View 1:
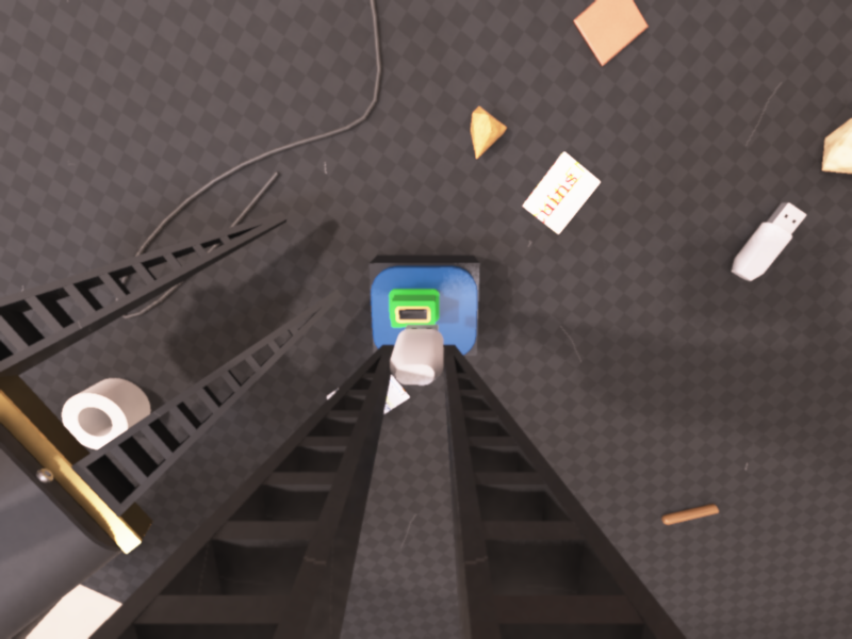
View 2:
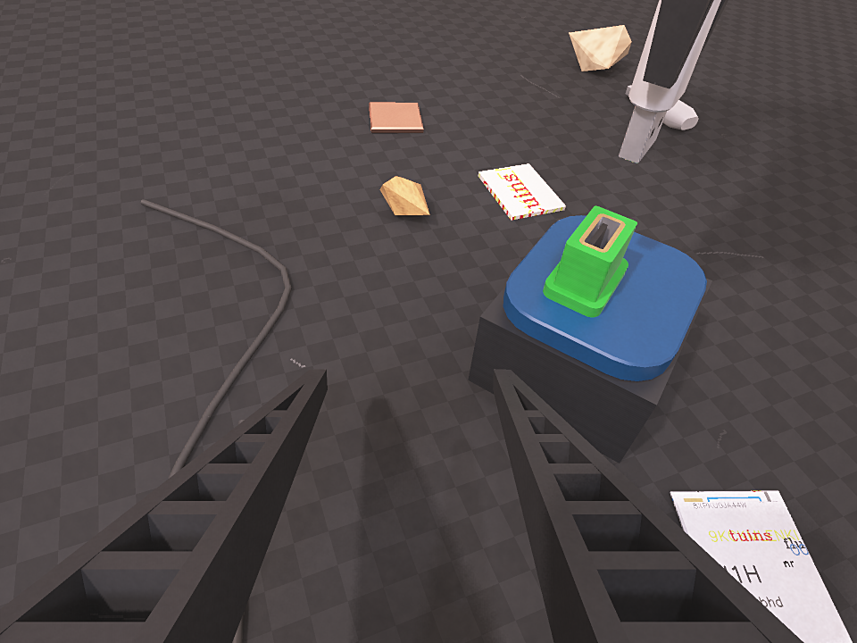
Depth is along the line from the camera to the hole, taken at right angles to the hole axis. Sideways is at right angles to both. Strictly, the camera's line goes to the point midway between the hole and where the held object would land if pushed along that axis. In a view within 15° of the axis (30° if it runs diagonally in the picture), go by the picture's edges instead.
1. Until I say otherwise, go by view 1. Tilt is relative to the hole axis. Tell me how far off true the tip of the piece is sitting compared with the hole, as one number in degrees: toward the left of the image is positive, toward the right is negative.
-2°

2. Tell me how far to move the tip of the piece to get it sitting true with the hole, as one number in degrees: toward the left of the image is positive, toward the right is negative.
2°

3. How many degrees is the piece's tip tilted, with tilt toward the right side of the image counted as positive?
2°

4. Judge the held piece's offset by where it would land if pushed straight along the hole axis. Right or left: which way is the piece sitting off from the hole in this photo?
right

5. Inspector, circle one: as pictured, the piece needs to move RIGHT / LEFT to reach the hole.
Left

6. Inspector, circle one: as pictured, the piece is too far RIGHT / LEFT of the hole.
Right
